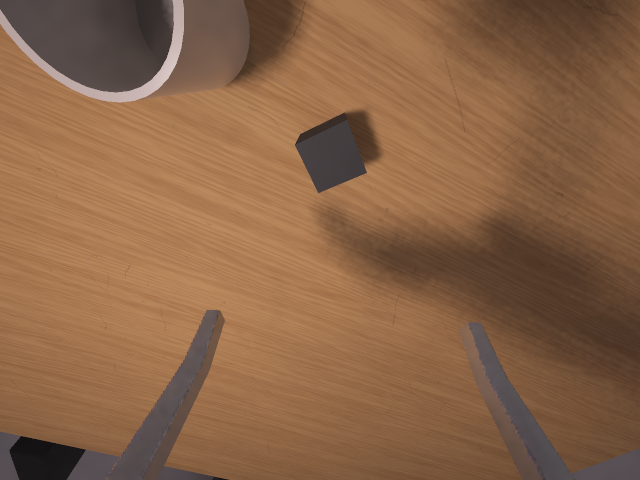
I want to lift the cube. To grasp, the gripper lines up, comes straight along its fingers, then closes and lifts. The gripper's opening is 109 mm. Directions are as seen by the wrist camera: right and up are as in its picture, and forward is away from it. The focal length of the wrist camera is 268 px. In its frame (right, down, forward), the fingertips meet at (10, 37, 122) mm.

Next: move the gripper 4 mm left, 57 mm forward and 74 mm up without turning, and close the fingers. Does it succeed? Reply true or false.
false

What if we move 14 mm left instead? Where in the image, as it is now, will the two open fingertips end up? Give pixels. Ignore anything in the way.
(192, 315) and (432, 327)

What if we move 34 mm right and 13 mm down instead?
(296, 343) and (537, 355)

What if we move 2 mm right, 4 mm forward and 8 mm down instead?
(229, 330) and (462, 342)

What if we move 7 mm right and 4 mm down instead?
(237, 324) and (477, 335)

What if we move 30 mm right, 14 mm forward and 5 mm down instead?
(292, 317) and (508, 327)

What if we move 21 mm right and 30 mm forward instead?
(278, 301) and (471, 310)

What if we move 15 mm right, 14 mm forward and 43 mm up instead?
(262, 224) and (477, 233)

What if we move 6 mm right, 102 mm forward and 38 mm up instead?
(274, 235) and (404, 241)
